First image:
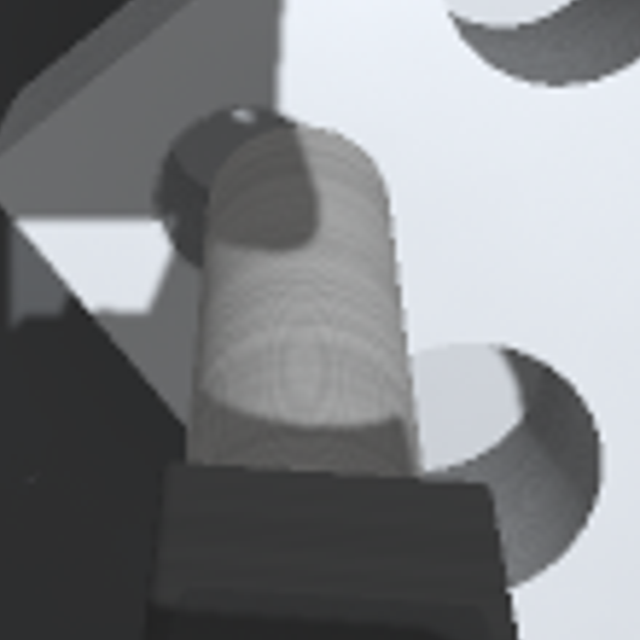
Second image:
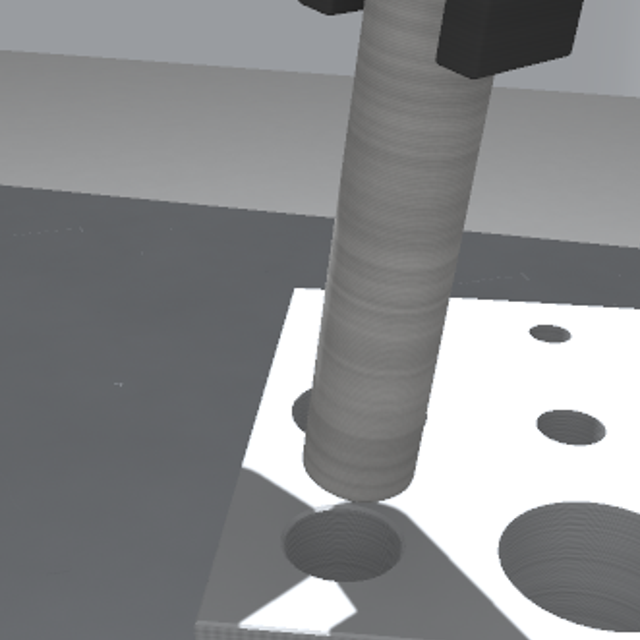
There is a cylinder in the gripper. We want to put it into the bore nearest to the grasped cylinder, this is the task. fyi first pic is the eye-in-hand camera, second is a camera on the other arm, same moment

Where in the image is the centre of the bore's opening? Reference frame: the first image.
(246, 199)
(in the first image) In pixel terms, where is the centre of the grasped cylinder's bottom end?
(298, 206)
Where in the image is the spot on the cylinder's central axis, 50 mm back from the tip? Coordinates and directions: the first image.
(301, 389)
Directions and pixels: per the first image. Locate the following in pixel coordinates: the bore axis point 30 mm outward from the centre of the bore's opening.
(250, 258)
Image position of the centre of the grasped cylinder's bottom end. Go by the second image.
(357, 469)
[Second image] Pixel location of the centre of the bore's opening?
(342, 541)
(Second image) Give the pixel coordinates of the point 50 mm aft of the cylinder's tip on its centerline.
(390, 271)
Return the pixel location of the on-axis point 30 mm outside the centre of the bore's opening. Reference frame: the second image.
(347, 419)
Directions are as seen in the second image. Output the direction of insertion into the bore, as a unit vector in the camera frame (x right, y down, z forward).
[-0.03, 0.94, 0.35]
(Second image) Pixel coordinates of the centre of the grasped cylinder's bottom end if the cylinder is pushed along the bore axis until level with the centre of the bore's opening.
(355, 522)
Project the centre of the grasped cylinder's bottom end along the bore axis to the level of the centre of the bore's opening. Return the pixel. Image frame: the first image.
(293, 181)
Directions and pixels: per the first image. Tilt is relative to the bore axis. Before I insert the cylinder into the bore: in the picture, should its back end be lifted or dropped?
Lifted
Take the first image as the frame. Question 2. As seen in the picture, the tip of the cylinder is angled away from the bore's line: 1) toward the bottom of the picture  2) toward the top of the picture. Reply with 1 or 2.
2
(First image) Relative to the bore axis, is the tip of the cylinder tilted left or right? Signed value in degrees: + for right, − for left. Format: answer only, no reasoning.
+1.9
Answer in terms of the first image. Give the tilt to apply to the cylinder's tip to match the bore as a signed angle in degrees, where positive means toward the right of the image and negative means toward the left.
-1.9°
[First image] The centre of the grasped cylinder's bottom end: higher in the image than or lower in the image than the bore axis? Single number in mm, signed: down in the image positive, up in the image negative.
-3
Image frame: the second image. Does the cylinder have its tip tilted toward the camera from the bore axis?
No
